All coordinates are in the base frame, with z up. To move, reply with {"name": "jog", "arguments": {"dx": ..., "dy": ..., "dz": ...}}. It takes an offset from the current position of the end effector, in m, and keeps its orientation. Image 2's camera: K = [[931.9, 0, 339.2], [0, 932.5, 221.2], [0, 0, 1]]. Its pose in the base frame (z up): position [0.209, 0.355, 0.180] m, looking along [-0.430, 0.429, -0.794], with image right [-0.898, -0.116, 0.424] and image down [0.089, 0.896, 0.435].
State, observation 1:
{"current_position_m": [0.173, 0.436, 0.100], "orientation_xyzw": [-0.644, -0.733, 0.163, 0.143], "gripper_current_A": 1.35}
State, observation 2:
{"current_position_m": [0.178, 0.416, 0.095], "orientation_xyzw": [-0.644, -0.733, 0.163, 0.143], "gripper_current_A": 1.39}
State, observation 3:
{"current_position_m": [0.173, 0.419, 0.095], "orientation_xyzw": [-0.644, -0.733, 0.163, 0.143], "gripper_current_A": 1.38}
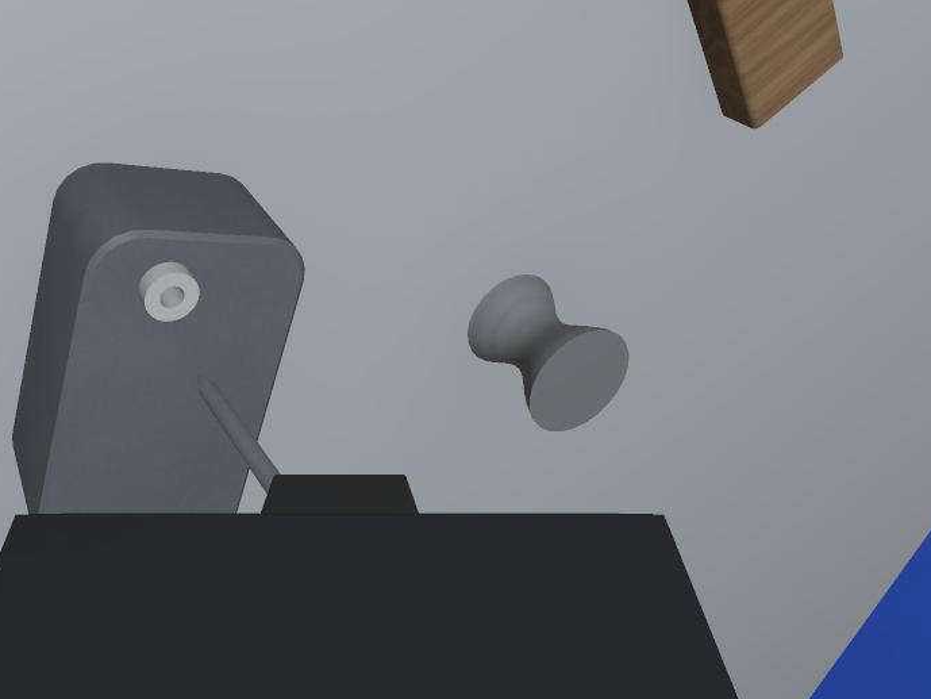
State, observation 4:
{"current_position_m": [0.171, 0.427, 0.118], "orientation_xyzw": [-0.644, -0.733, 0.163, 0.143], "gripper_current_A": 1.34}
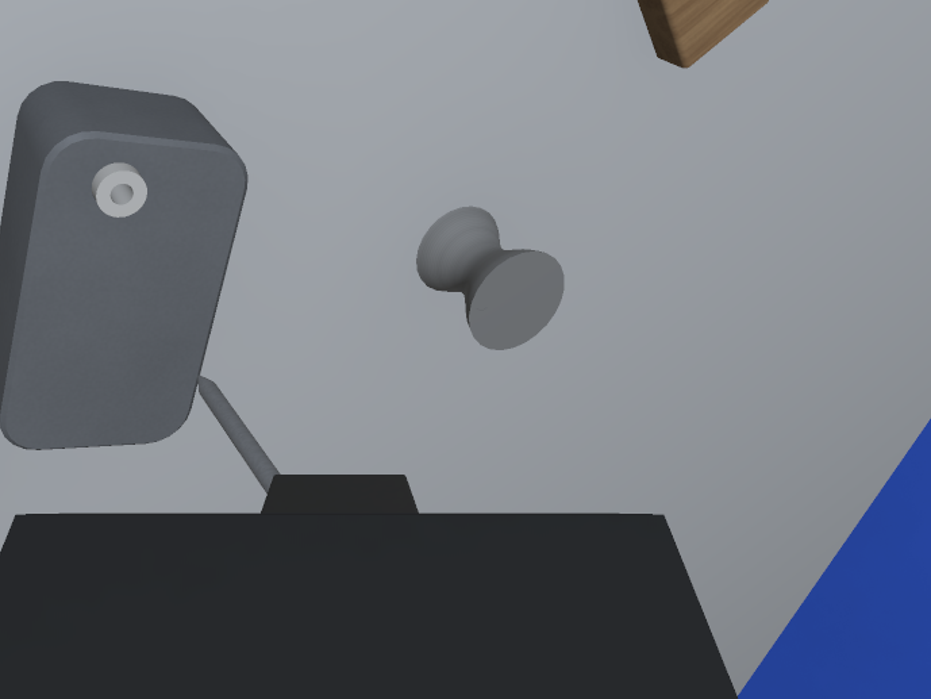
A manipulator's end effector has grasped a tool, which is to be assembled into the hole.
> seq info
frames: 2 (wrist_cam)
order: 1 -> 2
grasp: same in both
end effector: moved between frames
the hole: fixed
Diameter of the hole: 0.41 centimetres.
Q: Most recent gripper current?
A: 1.34 A
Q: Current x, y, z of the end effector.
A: [0.171, 0.427, 0.118]
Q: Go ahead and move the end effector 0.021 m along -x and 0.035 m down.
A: {"name": "jog", "arguments": {"dx": -0.021, "dy": 0.000, "dz": -0.035}}
